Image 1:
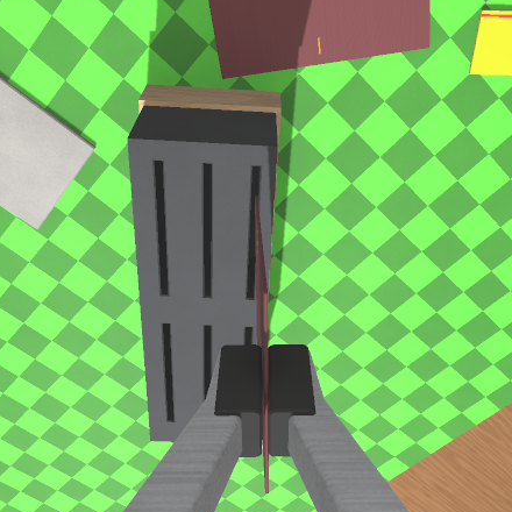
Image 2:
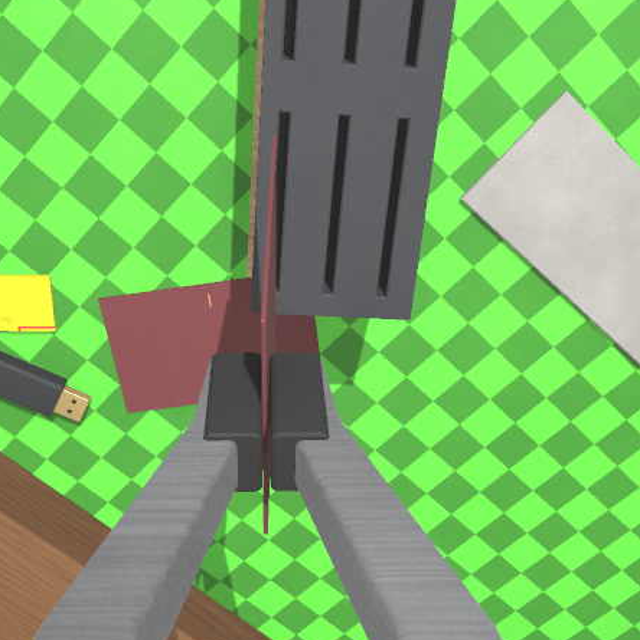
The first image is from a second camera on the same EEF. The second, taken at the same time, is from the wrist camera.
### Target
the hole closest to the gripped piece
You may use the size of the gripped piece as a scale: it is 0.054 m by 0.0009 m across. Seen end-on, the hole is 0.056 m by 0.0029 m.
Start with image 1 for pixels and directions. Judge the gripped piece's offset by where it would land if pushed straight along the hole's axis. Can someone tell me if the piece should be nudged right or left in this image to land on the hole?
It should be nudged left.
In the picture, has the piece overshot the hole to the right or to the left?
It has overshot to the right.
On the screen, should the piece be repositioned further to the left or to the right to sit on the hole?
It should be repositioned further to the left.
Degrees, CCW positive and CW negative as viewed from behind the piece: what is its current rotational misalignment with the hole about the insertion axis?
3°
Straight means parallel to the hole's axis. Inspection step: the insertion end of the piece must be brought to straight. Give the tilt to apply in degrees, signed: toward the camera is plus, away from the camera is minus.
10°
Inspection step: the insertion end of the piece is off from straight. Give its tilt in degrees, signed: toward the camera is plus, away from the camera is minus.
-10°
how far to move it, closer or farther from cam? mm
closer, 0.8 mm
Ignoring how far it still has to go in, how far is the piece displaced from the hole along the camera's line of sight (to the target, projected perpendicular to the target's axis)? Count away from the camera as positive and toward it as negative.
+0.8 mm
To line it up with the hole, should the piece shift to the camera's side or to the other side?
the camera's side
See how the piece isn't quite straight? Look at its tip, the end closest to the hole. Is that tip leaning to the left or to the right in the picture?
Left
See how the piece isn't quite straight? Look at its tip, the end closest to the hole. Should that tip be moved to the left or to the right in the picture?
Right
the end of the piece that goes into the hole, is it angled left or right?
left
